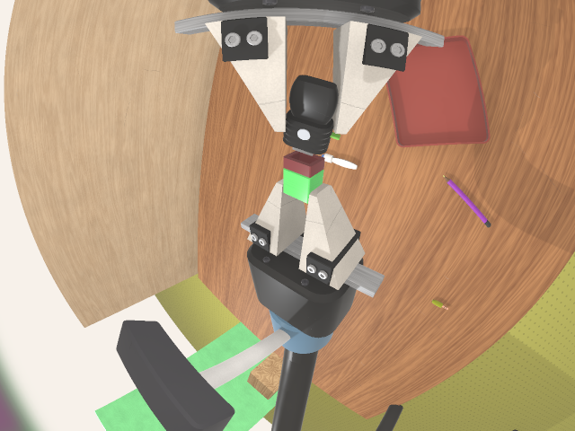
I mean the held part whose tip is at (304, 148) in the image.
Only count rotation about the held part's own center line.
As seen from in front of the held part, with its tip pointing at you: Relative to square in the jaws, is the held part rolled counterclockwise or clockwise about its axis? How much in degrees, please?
Counterclockwise, 21°
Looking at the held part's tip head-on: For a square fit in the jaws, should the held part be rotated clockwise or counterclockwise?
Clockwise
